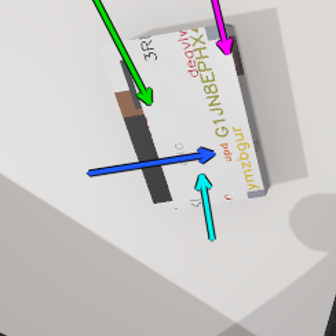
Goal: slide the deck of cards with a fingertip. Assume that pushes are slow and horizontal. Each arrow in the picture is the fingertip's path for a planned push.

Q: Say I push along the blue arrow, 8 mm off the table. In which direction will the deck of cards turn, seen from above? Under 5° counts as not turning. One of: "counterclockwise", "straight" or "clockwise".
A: counterclockwise

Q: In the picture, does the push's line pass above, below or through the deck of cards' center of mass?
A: Below it

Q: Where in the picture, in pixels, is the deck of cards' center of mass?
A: [193, 123]

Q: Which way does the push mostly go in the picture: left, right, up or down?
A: right

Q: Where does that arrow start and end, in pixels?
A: From [90, 173] to [212, 153]
